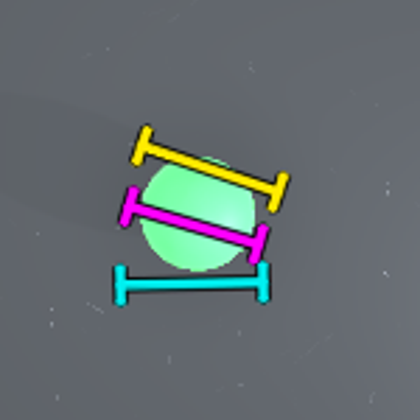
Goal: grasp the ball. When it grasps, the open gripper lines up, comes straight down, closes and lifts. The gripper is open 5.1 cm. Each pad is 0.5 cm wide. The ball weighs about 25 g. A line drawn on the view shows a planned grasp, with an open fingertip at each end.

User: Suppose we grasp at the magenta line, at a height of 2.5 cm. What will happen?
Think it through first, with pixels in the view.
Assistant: Open fingertips: (129, 206) and (258, 244)
Way in: clear.
The fingers overlap it by 1.8 cm from their tips.
Width at the pads: 4.1 cm
Once gripped, the pads press on it about 15° from head-on.
Weight: about 25 g
Center of mass: (197, 214), 0.4 cm horizontally from the middle of where it's gripped
The pads can hold that.
Answer: It's held firmly, and lifts cleanly.
